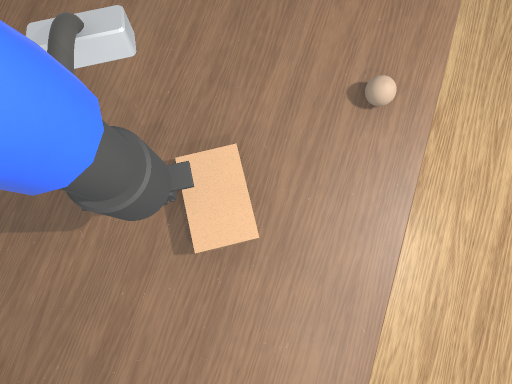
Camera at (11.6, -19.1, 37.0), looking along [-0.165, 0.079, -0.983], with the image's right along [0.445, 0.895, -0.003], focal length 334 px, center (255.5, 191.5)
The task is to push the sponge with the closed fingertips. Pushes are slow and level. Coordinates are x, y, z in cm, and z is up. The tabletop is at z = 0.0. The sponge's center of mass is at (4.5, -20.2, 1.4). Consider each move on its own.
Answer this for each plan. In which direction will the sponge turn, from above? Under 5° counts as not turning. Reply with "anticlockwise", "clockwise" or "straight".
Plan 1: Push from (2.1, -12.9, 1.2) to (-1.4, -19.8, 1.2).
anticlockwise
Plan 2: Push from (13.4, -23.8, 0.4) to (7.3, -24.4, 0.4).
clockwise
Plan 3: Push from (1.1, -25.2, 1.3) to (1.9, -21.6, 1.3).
clockwise
